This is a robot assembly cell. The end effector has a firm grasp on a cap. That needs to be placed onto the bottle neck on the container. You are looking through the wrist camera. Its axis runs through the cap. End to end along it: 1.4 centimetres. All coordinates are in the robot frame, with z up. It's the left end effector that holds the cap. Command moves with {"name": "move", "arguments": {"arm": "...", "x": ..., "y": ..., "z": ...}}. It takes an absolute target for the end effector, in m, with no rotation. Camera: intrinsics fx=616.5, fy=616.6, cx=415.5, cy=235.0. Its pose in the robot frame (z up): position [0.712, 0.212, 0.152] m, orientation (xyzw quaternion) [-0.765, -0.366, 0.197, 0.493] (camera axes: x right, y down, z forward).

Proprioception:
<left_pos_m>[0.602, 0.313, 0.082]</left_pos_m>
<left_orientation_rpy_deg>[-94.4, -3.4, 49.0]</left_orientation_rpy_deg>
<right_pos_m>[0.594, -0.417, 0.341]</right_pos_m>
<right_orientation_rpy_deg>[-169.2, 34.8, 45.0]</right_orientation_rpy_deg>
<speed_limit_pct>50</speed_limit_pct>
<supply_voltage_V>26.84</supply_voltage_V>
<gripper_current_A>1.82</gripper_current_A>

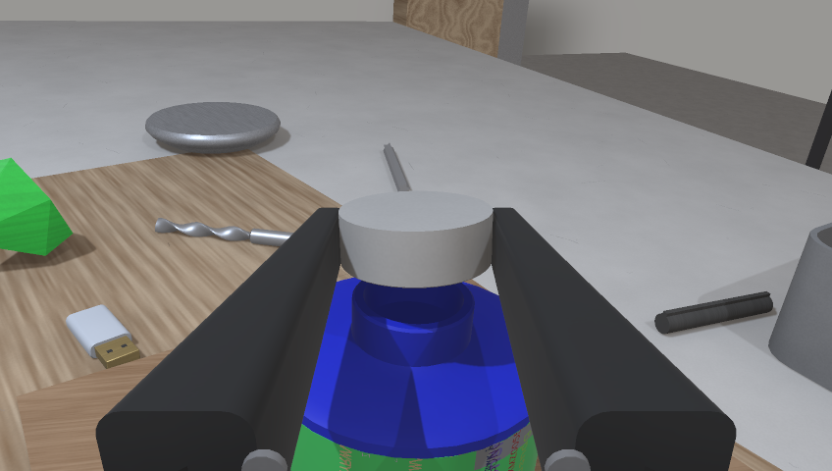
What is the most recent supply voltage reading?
26.84 V

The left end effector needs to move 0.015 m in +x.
{"name": "move", "arguments": {"arm": "left", "x": 0.617, "y": 0.313, "z": 0.082}}
